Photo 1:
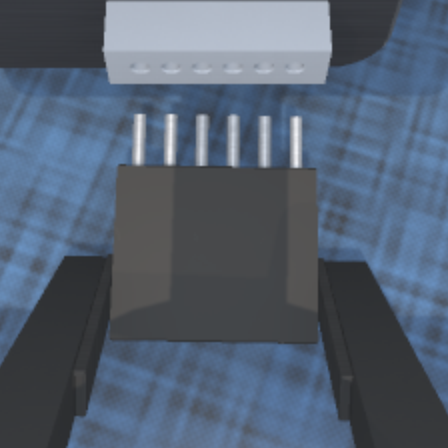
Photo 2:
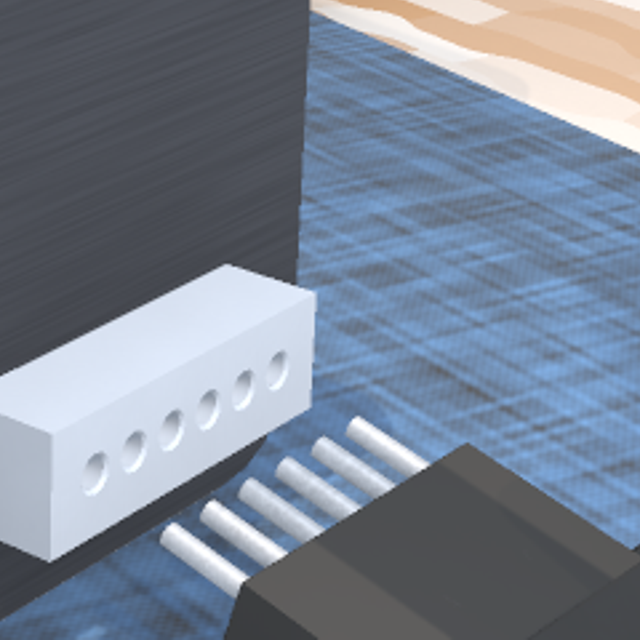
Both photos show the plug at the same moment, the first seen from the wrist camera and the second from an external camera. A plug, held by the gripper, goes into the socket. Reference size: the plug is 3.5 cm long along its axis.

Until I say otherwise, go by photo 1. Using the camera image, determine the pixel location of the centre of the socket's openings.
(217, 67)
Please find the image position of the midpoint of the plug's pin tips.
(218, 116)
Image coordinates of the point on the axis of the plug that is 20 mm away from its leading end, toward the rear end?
(215, 240)
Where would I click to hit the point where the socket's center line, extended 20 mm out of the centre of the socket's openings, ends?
(218, 181)
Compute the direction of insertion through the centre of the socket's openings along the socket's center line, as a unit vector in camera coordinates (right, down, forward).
[-0.01, -0.87, 0.49]
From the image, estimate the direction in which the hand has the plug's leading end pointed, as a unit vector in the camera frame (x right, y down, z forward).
[0.02, -0.97, 0.25]
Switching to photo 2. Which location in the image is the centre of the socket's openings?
(190, 420)
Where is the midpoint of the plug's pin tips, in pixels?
(264, 477)
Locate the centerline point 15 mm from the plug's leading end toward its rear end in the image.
(413, 582)
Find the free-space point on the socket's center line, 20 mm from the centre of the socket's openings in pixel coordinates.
(398, 497)
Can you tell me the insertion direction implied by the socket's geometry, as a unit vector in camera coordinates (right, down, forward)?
[-0.76, -0.20, 0.62]
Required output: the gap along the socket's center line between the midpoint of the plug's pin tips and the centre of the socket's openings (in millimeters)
7.5
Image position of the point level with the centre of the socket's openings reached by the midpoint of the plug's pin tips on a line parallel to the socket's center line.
(189, 449)
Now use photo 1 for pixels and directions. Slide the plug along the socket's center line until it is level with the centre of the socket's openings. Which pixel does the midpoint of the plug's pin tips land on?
(217, 75)
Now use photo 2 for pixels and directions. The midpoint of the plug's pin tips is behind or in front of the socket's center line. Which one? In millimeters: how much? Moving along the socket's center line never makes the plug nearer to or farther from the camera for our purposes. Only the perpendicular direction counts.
1.5 mm behind
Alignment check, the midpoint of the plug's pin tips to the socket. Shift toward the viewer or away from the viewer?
Toward
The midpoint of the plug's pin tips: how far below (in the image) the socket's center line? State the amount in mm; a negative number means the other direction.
2.3
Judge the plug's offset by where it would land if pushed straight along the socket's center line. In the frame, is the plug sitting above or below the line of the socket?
Below
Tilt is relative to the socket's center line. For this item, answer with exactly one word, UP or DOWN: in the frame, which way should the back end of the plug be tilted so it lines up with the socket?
UP
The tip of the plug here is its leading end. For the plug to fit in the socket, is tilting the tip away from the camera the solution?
Yes
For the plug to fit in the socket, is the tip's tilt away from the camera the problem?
No
